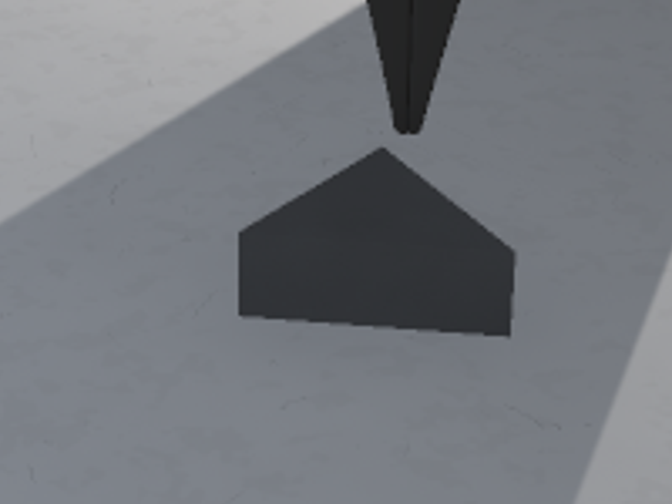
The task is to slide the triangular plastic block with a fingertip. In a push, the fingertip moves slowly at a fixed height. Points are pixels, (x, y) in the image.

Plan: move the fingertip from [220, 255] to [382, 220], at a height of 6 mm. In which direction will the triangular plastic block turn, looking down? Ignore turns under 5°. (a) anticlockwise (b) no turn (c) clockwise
c
